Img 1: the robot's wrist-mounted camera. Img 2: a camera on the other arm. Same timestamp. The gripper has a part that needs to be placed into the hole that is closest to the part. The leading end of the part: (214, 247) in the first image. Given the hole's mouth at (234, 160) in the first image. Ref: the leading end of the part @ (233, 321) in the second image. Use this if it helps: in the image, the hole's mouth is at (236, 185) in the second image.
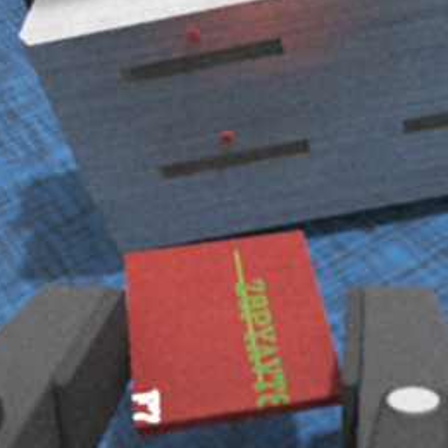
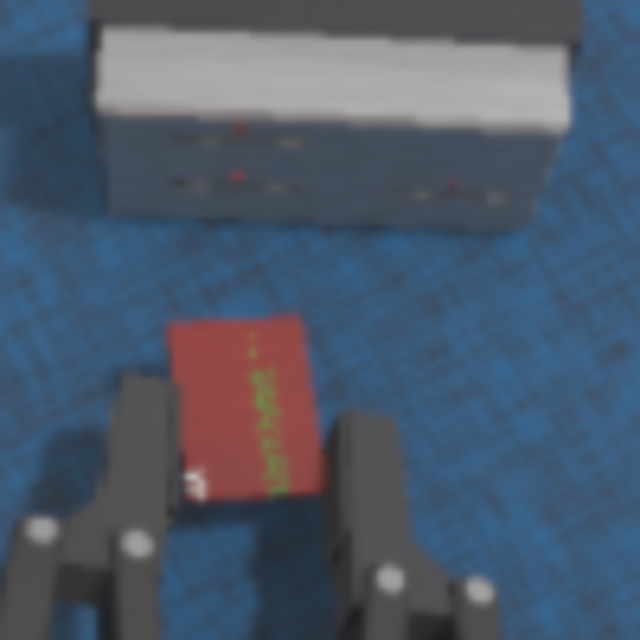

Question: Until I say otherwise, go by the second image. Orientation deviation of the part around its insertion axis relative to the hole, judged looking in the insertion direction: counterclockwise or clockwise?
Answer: clockwise
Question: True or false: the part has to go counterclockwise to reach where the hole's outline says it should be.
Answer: True.
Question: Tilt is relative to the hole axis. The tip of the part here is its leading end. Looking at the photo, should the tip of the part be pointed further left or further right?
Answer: It should be pointed further right.
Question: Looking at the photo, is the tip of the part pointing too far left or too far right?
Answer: It's pointing too far left.
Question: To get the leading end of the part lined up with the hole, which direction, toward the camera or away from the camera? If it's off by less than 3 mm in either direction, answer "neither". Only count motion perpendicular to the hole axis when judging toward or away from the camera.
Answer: away
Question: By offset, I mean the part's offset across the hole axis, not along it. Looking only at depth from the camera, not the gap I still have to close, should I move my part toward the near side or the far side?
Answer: Toward the far side.
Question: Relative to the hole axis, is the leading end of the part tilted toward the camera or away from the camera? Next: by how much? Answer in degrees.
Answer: toward, 2°
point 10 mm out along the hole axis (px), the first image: (230, 196)
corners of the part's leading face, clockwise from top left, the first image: (124, 253), (301, 229), (302, 241), (126, 265)
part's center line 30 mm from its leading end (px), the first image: (241, 403)
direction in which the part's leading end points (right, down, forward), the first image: [-0.22, -0.64, 0.74]
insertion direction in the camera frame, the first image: [-0.05, -0.65, 0.76]
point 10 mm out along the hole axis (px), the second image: (235, 234)
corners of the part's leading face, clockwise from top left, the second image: (167, 322), (300, 316), (298, 320), (165, 326)
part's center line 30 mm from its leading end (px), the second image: (256, 485)
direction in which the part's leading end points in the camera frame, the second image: [-0.12, -0.92, 0.38]
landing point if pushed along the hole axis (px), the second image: (238, 173)
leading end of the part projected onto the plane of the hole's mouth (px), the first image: (226, 134)
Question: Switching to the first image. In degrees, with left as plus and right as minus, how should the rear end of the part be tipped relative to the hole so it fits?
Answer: +9°
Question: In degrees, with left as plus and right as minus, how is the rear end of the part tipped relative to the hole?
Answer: -9°
